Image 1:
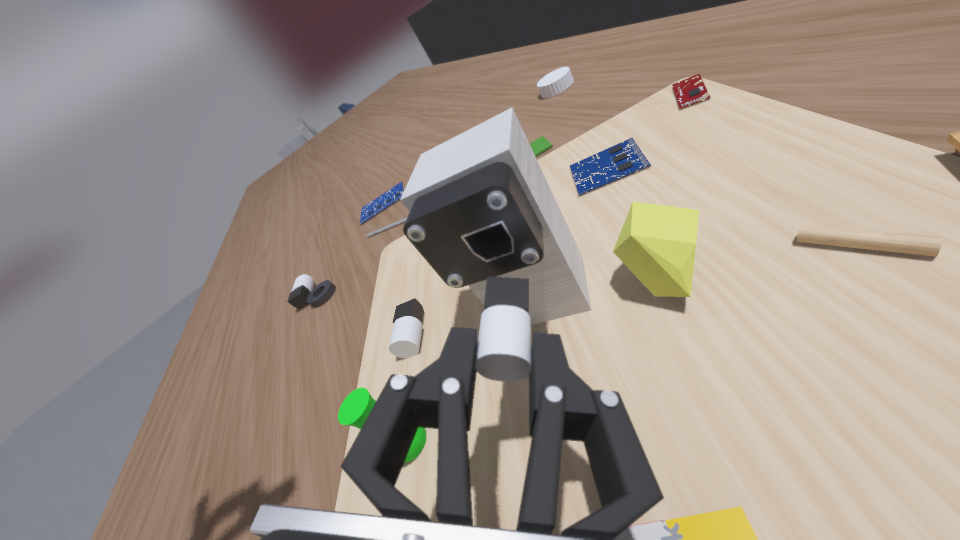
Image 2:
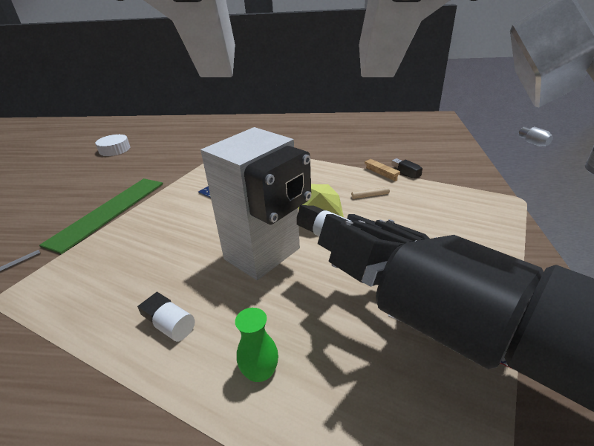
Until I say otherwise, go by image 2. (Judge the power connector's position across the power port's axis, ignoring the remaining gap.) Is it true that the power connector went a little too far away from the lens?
Yes
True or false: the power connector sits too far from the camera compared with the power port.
True
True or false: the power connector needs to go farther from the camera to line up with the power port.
False
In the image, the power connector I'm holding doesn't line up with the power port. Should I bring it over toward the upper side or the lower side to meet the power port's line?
upper
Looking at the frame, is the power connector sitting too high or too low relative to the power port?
Too low
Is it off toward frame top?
No
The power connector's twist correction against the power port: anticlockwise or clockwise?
The twist correction is anticlockwise.
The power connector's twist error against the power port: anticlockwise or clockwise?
The twist error is clockwise.
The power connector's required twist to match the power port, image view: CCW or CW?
CCW
